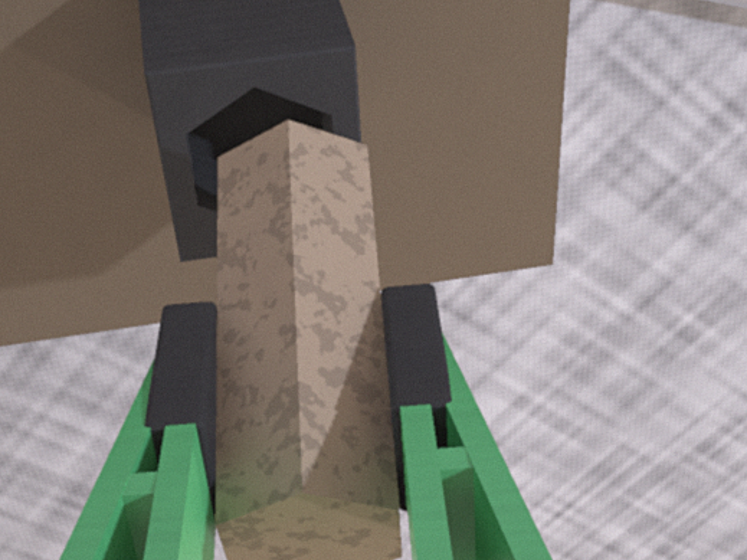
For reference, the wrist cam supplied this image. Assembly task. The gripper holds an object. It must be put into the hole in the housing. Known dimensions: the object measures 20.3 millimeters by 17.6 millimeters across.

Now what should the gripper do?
Tilt the object's tail end 8 degrees right and 13 degrees toward the camera, pivoting on its tip. Shift the object 3.5 mm left and 3.0 mm away from the camera. Then slide it straight in.
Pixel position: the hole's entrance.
(263, 161)
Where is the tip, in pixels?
(296, 181)
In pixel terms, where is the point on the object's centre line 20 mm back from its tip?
(302, 312)
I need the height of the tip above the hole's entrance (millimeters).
10.6
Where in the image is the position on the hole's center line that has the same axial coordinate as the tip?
(273, 207)
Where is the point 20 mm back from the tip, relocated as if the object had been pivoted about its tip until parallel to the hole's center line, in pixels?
(320, 281)
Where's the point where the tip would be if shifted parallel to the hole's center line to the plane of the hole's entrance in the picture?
(286, 136)
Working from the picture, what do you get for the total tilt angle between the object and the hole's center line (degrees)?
15
